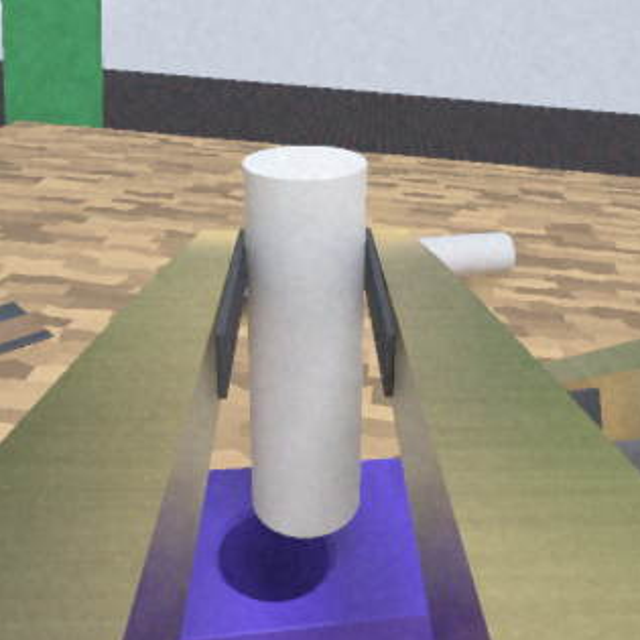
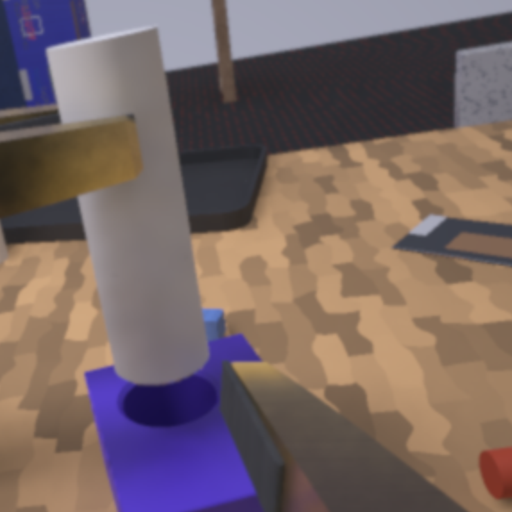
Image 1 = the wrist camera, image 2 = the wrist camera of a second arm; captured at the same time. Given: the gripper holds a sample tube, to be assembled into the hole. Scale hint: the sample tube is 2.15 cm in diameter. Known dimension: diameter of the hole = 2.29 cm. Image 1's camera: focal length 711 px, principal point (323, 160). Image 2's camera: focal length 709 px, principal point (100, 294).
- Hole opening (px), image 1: (274, 549)
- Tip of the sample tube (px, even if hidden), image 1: (306, 499)
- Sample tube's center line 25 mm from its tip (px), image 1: (305, 390)
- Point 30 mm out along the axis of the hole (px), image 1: (283, 422)
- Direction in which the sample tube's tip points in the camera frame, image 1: [0.00, 0.96, 0.27]
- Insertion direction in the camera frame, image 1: [-0.07, 0.96, 0.26]
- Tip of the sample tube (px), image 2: (162, 363)
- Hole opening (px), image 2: (168, 394)
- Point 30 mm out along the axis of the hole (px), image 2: (149, 283)
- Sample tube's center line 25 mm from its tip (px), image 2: (143, 260)
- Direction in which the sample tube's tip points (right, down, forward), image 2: [0.19, 0.91, 0.36]
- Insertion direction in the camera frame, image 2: [0.18, 0.89, 0.43]
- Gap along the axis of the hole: 13 mm
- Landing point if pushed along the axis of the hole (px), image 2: (170, 408)
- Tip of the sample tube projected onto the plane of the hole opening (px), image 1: (302, 551)

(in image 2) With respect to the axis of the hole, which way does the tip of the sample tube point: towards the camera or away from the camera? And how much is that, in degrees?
4° towards

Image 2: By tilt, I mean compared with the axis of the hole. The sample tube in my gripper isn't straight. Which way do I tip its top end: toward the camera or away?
Toward the camera.

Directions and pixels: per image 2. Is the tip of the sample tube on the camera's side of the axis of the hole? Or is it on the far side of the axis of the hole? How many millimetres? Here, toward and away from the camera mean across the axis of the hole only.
6 mm to the camera's side

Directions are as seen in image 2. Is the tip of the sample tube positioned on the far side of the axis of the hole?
No

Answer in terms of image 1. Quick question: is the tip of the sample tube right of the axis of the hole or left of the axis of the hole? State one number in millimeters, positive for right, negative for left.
+6

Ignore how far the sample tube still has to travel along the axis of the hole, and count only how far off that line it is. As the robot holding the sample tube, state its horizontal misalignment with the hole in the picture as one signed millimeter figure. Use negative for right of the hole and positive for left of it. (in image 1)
-6 mm
